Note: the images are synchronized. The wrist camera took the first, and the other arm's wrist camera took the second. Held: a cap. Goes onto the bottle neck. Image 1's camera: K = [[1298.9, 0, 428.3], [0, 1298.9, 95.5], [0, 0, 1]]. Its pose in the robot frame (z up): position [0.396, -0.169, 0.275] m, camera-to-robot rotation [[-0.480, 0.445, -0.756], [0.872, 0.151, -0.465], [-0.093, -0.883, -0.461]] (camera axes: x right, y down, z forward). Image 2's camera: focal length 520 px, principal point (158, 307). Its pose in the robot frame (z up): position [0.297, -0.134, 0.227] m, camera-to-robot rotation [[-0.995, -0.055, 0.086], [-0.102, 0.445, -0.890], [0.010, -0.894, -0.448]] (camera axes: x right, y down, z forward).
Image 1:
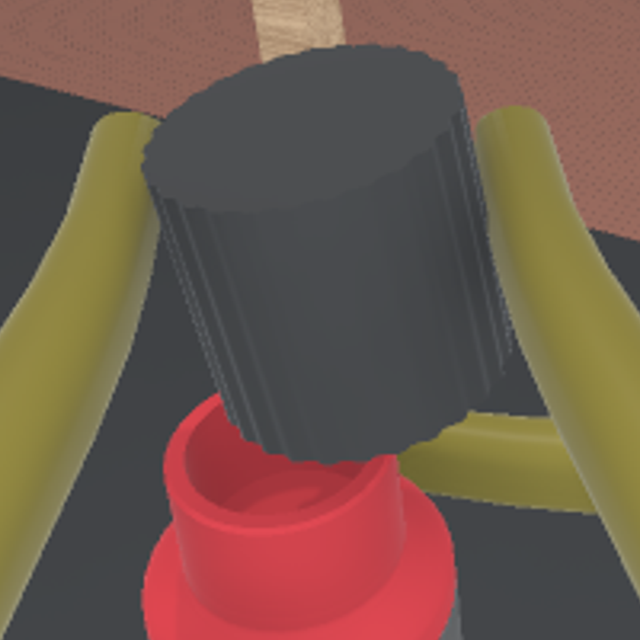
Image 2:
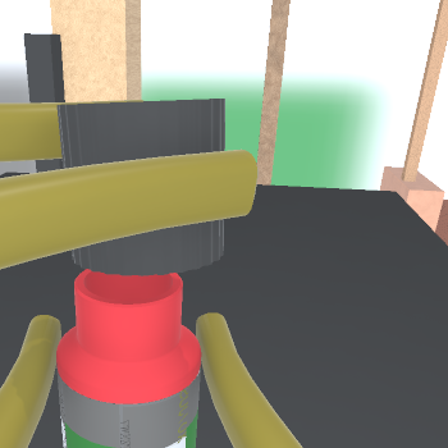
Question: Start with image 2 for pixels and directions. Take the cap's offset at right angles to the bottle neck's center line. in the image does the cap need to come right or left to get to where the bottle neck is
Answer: left

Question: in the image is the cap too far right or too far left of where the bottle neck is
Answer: too far right

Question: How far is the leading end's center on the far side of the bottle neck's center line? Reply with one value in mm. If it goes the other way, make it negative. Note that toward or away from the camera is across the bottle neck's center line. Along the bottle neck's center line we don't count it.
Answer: -9.4

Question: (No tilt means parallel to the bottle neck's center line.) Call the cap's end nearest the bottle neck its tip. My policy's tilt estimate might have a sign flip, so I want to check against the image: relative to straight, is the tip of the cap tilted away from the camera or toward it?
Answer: The tip is tilted toward the camera.

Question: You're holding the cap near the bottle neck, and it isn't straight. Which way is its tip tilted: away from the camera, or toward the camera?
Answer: toward

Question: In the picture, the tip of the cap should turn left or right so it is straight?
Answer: left

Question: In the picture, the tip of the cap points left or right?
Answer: right
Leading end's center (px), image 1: (366, 356)
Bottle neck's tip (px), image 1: (279, 443)
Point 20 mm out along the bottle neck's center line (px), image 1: (255, 291)
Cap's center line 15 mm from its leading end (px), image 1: (334, 238)
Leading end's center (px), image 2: (148, 252)
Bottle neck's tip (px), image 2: (128, 280)
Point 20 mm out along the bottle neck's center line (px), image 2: (127, 194)
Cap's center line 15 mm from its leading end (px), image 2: (144, 177)
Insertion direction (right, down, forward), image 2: [-0.02, 0.88, 0.47]
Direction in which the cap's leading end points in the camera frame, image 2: [0.04, 0.93, 0.37]
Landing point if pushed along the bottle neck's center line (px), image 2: (147, 299)
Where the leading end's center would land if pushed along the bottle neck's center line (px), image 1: (375, 435)
